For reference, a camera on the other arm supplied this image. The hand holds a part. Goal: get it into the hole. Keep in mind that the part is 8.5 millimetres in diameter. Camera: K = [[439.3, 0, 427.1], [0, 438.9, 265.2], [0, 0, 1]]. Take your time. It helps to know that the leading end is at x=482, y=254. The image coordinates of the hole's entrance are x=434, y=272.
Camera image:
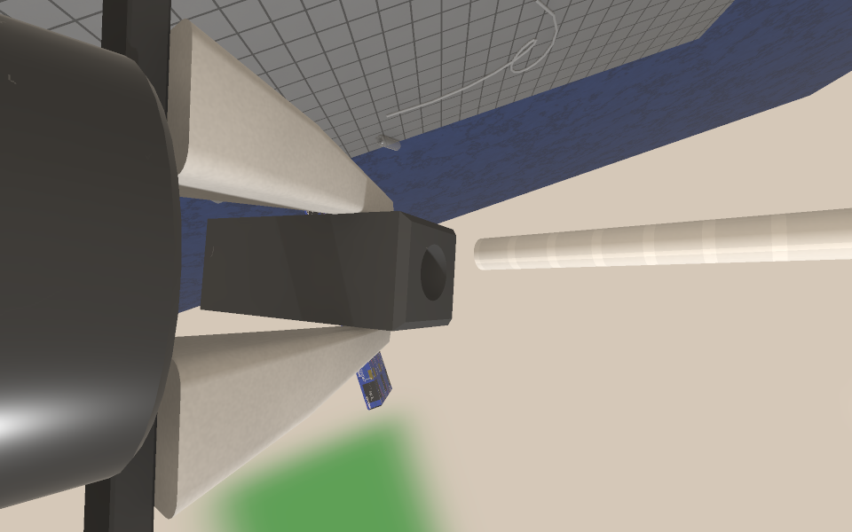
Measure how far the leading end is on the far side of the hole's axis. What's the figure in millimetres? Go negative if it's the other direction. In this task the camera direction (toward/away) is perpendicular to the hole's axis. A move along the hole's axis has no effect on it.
11.0
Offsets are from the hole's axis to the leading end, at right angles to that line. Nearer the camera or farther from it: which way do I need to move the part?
Nearer the camera.
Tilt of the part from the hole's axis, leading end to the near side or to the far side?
Far side
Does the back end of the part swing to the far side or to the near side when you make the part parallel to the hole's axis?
Far side
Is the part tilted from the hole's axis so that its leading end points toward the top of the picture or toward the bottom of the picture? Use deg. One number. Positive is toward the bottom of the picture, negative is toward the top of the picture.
3
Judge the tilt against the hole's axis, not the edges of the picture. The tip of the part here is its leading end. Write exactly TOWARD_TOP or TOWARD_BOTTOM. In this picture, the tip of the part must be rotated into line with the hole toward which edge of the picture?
TOWARD_TOP
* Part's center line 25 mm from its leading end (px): x=574, y=249
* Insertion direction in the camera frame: [-0.88, -0.02, 0.47]
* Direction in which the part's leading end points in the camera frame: [-0.78, 0.03, 0.63]
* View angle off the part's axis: 58°
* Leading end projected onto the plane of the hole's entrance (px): x=453, y=253
